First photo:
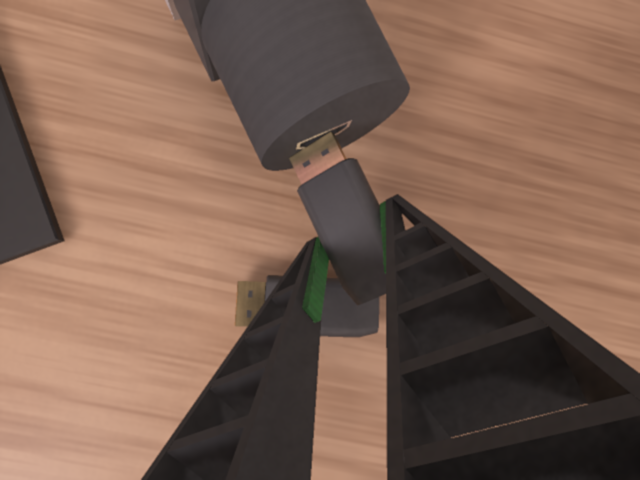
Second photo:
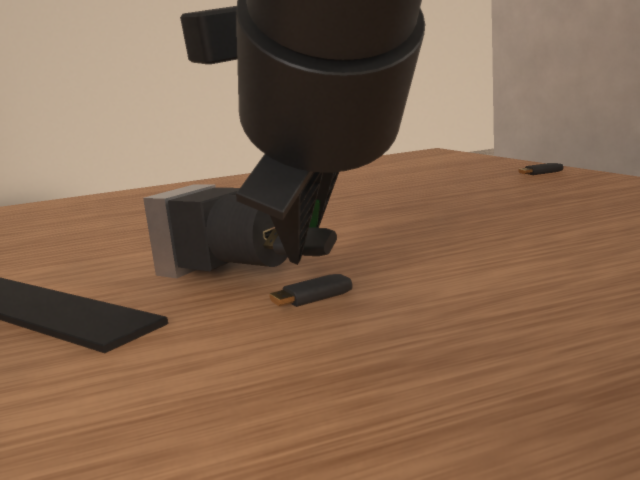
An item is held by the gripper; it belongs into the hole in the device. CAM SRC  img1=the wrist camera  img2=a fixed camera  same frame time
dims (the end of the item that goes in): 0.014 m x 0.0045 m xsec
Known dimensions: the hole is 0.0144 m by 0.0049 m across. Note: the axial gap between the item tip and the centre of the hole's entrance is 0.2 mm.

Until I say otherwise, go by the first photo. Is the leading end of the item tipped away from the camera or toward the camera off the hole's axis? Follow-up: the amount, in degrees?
away, 2°
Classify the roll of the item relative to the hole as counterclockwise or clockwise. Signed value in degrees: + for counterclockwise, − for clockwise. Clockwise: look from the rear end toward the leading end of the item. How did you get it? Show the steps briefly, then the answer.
Across its leading end, its midline runs from (292, 158) to (333, 132)
Matched to the hole, that would run from (289, 155) to (334, 136)
So it's rolled about 31° counterclockwise
Final answer: +31
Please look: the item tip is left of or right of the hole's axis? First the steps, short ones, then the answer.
Leading end at (312, 145), hole at (323, 136)
Gap along the axis ≈ 0.2 mm
Pushed straight in, it lands at (311, 144)
Its miss has a component of 13.8 px left
Scale that way ≈ 3.65 px/mm
Offset = 13.8 / 3.65 = 3.8 mm
Final answer: left
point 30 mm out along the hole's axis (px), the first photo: (372, 234)
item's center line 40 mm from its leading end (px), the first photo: (374, 275)
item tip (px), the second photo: (269, 239)
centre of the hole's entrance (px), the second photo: (271, 233)
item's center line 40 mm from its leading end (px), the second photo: (322, 242)
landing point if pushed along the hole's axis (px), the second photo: (269, 239)
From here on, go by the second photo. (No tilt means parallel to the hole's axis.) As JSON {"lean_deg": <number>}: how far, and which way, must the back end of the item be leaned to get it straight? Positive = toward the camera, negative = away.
{"lean_deg": -2}
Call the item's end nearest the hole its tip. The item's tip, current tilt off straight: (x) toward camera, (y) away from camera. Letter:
y
